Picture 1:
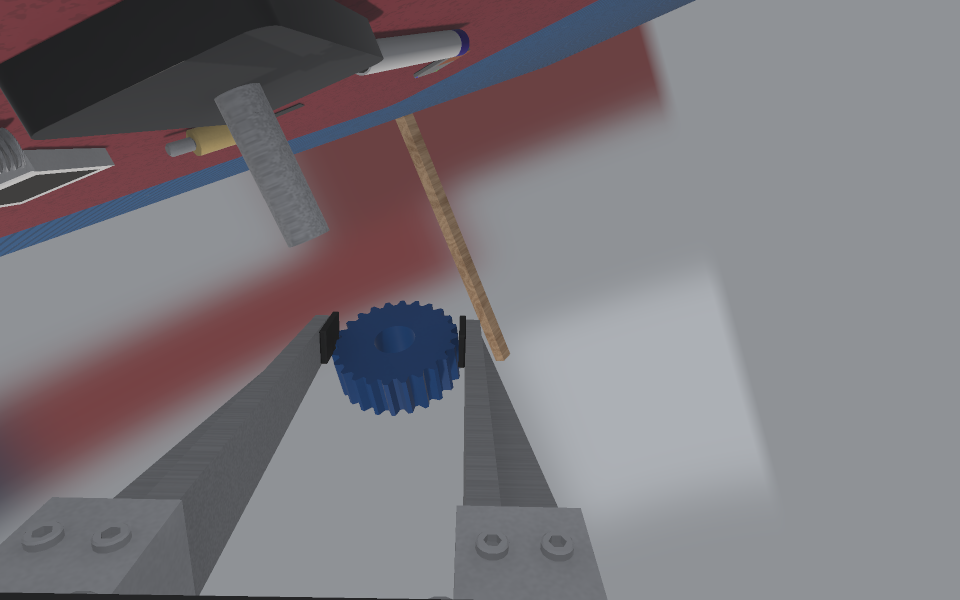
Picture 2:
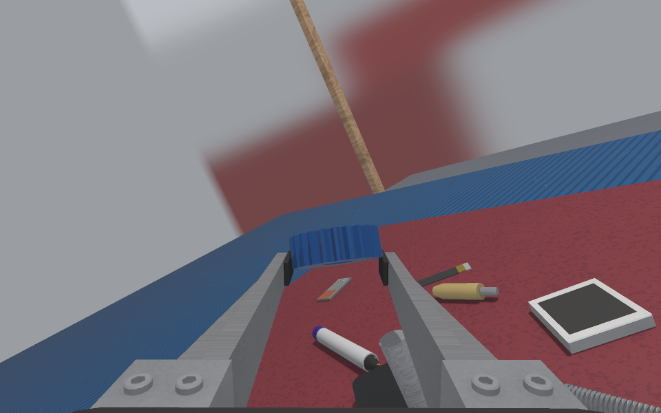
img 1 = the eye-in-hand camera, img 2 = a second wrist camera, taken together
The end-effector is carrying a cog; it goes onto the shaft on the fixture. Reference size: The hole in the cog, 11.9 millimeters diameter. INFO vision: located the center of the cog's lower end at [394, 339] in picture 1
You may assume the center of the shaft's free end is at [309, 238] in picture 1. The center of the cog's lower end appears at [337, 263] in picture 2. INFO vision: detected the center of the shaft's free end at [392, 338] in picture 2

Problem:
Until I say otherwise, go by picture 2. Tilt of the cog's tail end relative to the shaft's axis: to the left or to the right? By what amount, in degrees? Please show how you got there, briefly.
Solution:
Leading end at [337, 263]
10 mm back along its center line: [334, 238]
If it were straight, that would be at [327, 241]
The difference has a component of 7.1 px to the right
At about 2.48 px/mm, that's 7.1 / 2.48 = 2.9 mm
Its tail end leans asin(2.9 / 10) = 17° that way, so its leading end points to the left
Answer: Right, 17 degrees
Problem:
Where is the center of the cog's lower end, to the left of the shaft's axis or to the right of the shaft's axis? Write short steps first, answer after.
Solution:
Leading end at [337, 263], shaft at [392, 338]
Gap along the axis ≈ 36.0 mm
Pushed straight on, it lands at [372, 339]
Its miss has a component of 18.3 px to the left
Scale that way ≈ 2.45 px/mm
Offset = 18.3 / 2.45 = 7.5 mm
Answer: Left
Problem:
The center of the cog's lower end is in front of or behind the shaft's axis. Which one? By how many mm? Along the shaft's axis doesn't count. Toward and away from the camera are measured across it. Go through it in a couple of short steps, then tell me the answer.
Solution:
Picture 2: leading end at [337, 263], shaft at [392, 338]
Picture 1: leading end at [394, 339], shaft at [309, 238]
Let g be the gap along the axis, d the offset away from picture 2's camera, and s the offset to the right in picture 2
s ≈ -7.5 mm
In picture 2 it looks 34.4 mm out along the axis: 0.88 g + 0.47 d + 0.01 s = 34.4
In picture 1 it looks 35.7 mm out along the axis: 1.0 g - 0.07 d - 0.03 s = 35.7
Solving: g = 35.9 mm, d = 6.1 mm
Answer: Behind, 6.1 mm
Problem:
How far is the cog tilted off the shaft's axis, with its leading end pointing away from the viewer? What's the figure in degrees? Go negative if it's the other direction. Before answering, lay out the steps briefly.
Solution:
If it were straight, the cog would be seen about 74° from end-on
It's seen about 93° from end-on
Its tail end leans 93 - 74 = 19° away from the viewer, so its leading end points toward the viewer
Answer: -19
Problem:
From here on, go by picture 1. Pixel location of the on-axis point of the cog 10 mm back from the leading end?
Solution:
[400, 364]
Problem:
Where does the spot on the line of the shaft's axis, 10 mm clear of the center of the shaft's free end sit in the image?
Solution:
[325, 272]
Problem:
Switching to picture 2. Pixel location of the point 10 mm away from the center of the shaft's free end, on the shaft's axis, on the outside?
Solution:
[382, 316]
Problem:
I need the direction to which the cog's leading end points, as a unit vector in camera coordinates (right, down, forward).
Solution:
[0.13, 0.97, -0.19]
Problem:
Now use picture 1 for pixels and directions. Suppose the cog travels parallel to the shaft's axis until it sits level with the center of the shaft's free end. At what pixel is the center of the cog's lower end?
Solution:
[340, 224]
